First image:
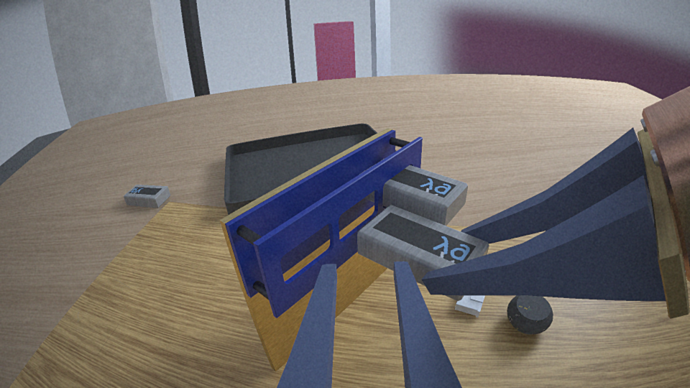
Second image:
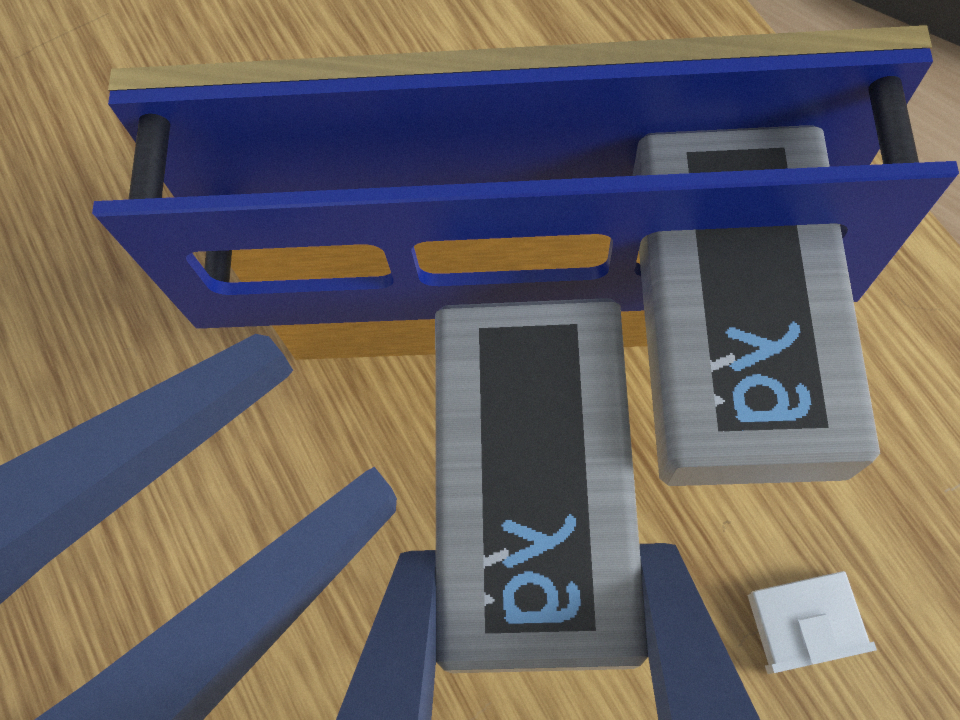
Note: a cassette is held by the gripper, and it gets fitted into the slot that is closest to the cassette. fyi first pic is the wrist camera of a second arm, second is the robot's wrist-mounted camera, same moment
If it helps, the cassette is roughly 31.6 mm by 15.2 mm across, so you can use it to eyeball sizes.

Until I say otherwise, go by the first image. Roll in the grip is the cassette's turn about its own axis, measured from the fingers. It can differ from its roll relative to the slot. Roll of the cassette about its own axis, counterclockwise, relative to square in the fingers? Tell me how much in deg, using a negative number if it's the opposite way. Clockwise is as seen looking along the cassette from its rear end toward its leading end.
0
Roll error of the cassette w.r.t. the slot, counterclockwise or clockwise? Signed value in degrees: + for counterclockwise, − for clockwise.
0
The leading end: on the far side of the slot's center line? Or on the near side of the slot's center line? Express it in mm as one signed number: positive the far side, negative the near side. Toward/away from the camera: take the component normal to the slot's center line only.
6.2
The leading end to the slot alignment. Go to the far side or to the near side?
near side
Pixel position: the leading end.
(373, 228)
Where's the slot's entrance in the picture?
(359, 215)
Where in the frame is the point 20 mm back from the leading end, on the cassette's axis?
(405, 241)
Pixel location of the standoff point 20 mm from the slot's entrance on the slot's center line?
(391, 228)
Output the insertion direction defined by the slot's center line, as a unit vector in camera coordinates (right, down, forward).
[-0.77, -0.30, 0.56]
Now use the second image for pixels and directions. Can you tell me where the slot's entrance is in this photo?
(512, 261)
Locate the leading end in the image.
(527, 316)
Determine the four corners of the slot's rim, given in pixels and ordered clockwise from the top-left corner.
(408, 242), (614, 233), (607, 279), (421, 287)
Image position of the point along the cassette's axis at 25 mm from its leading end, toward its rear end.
(533, 454)
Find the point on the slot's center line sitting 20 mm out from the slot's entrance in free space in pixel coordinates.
(516, 370)
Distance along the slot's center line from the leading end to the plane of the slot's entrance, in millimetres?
7.5 mm
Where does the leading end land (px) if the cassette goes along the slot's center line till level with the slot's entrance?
(526, 277)
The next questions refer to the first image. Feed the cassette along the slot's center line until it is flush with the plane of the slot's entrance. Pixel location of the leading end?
(362, 223)
